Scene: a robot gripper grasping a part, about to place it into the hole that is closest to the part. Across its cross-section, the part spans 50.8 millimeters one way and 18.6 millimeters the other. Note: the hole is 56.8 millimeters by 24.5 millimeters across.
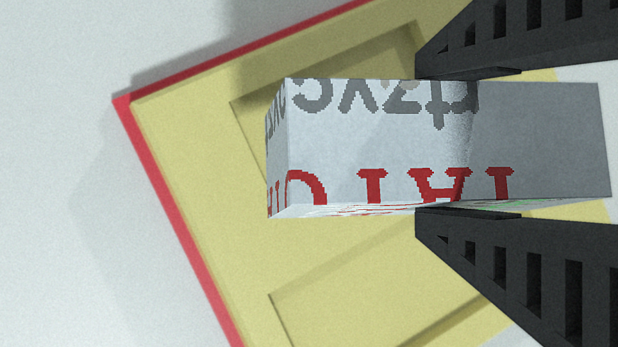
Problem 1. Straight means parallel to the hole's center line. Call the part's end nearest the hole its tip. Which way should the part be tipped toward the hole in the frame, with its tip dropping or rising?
rising

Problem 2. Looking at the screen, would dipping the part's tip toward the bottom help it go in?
No

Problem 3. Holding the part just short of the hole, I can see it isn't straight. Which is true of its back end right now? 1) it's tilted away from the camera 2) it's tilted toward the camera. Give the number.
2

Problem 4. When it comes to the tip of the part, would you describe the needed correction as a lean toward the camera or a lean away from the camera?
Toward

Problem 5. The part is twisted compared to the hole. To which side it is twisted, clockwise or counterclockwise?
Clockwise

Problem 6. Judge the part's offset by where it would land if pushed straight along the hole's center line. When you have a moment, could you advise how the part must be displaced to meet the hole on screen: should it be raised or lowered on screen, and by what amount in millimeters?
Raised, 15 mm

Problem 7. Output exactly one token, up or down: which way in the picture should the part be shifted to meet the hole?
up

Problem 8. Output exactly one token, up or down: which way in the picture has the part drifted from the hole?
down

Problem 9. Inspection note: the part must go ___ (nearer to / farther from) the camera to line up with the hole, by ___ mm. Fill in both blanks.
Farther from, 8 mm

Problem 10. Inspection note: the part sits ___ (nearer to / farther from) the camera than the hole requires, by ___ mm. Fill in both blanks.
Nearer to, 8 mm

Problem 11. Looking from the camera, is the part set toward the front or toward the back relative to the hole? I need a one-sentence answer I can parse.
It is set toward the front.
